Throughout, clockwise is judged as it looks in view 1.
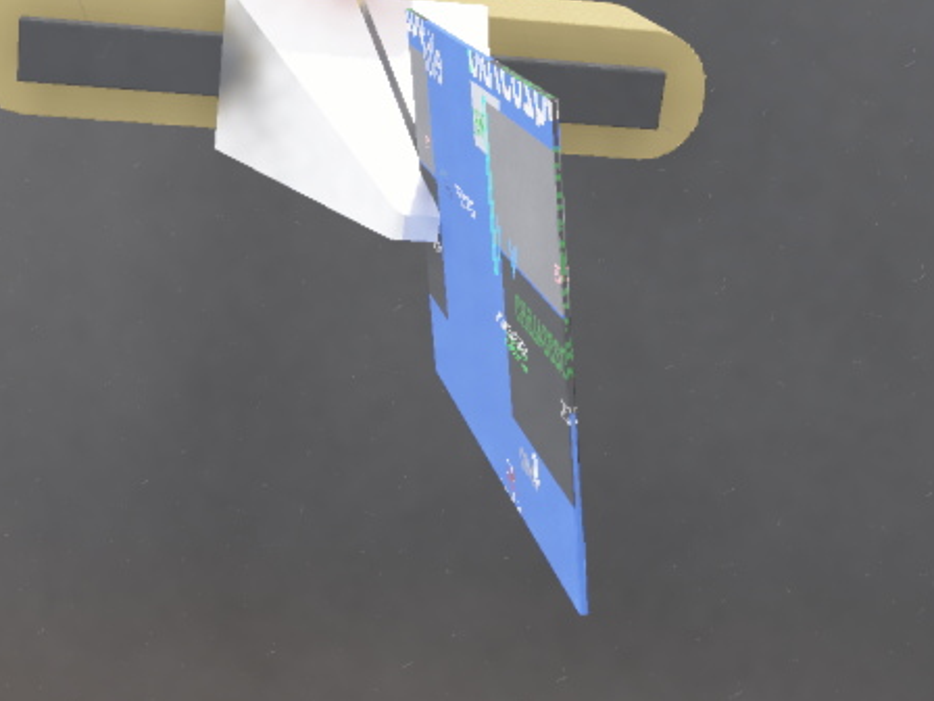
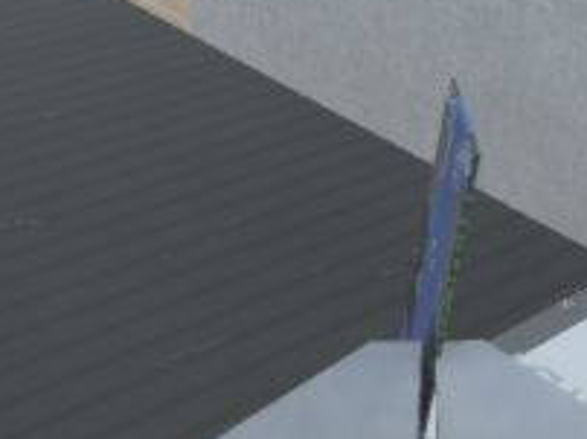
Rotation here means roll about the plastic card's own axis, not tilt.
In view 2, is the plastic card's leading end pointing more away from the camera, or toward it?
away
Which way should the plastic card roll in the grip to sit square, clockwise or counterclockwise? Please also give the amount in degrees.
11° clockwise
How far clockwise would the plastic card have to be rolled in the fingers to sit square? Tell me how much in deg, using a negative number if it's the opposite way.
11
